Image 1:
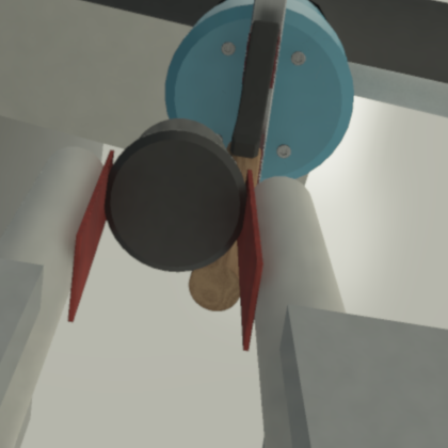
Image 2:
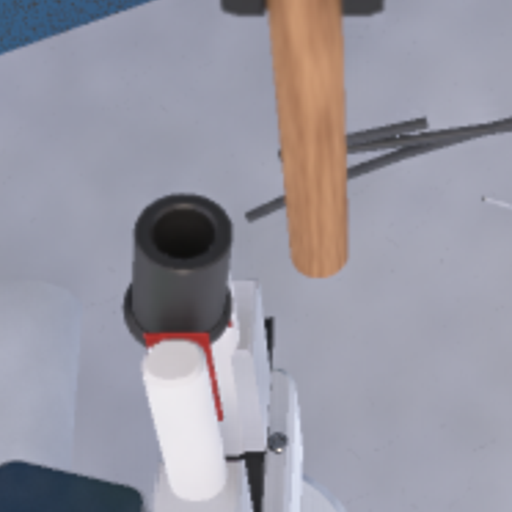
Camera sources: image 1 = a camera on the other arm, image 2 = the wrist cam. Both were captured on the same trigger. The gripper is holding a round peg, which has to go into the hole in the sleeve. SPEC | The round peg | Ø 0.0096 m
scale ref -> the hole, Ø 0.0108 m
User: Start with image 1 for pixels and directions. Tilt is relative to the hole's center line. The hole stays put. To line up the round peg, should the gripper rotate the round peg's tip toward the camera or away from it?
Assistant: Rotate the tip 8° toward the camera.

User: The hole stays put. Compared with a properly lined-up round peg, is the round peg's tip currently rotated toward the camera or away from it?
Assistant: The tip is rotated 8° away from the camera.

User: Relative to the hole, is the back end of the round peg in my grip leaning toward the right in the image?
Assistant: Yes

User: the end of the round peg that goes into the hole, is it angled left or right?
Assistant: left

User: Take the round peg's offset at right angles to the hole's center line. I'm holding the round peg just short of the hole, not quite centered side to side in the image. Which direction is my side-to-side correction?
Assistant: Leftward.

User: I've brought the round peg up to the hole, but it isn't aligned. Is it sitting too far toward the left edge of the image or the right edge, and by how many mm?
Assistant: The right edge, 6.4 mm

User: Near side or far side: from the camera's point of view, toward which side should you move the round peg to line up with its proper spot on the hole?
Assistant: Near side

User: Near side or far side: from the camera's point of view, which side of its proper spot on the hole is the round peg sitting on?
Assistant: Far side

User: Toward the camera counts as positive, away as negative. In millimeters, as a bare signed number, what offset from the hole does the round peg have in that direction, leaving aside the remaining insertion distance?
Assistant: -23.8
